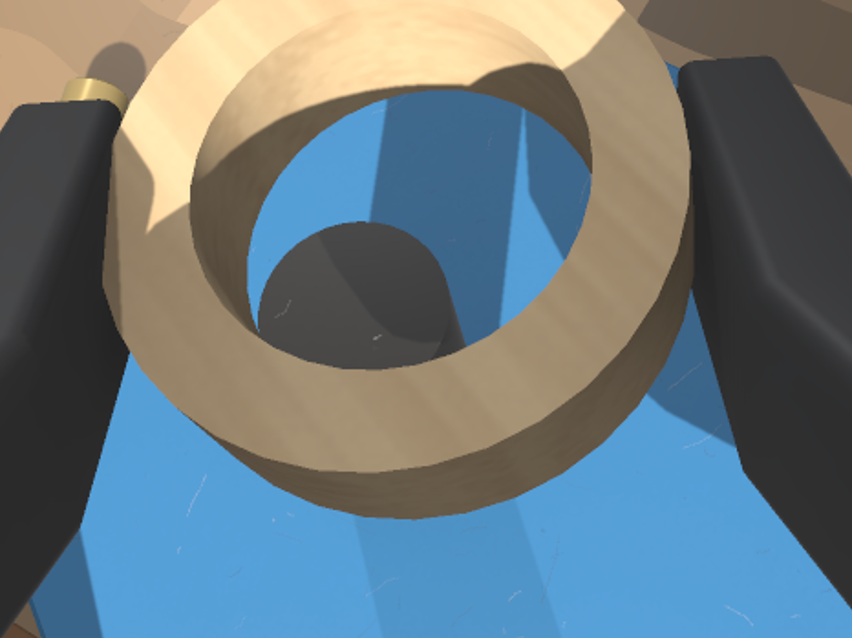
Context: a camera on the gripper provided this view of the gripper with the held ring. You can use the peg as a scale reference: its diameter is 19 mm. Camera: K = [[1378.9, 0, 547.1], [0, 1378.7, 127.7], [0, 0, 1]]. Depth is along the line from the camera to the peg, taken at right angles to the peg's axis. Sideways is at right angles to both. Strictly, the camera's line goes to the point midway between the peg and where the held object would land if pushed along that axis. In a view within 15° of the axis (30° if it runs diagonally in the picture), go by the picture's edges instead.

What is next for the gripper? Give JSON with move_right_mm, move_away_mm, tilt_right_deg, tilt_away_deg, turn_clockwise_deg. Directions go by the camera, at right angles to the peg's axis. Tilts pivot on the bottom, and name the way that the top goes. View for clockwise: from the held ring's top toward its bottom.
{"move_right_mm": -7.4, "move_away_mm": 12.8, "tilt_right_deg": 4, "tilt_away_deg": -1, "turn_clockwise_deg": 0}
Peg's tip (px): (353, 309)
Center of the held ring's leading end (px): (425, 248)
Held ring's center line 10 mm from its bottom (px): (396, 188)
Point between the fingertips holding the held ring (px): (409, 172)
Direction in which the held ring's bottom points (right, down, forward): [0.12, 0.48, 0.87]
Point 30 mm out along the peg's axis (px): (287, 169)
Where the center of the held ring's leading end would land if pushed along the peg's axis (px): (471, 394)
